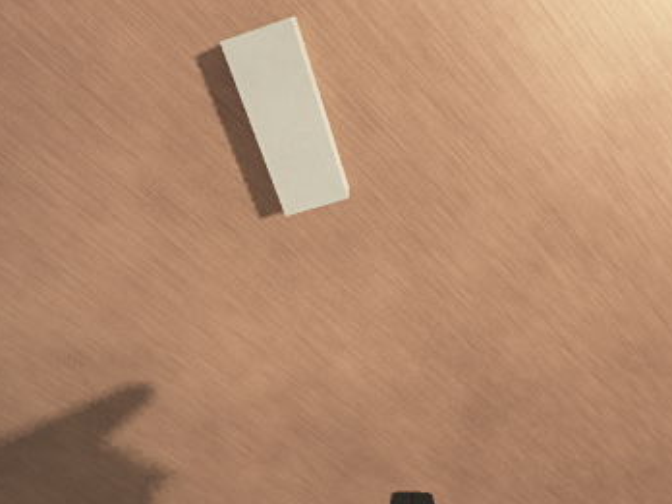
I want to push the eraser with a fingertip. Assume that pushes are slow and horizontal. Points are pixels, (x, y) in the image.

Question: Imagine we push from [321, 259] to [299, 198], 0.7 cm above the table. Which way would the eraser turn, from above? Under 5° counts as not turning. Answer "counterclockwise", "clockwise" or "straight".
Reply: straight
